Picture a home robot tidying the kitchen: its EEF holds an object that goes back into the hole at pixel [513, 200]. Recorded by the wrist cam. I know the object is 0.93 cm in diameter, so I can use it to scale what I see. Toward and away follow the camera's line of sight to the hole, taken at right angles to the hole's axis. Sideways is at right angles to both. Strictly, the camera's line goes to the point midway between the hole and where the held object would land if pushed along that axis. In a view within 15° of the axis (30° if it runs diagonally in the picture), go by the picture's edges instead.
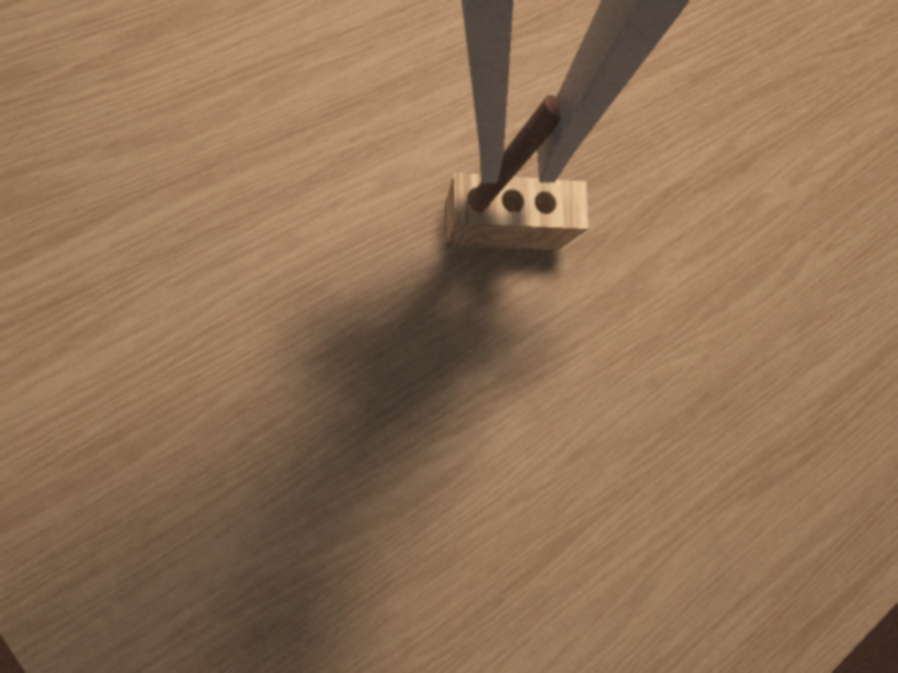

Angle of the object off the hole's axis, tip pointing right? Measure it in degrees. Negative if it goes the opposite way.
-8
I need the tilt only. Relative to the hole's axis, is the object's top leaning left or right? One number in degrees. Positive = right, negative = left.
8
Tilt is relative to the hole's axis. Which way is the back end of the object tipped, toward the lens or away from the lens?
Away from the lens
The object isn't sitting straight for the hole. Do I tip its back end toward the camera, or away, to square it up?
Toward
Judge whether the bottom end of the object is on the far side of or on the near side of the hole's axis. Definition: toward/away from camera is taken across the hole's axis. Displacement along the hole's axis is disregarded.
near side
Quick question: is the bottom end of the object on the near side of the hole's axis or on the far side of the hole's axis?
near side
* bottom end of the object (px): x=477, y=203
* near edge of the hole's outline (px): x=507, y=210
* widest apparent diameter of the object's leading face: 21 px
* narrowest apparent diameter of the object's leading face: 14 px
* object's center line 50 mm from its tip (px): x=546, y=118
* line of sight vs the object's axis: 47°
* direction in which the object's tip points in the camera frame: [-0.45, 0.29, 0.85]
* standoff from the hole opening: 3.4 mm
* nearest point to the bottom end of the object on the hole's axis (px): x=515, y=197
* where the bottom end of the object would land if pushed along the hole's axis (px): x=475, y=206
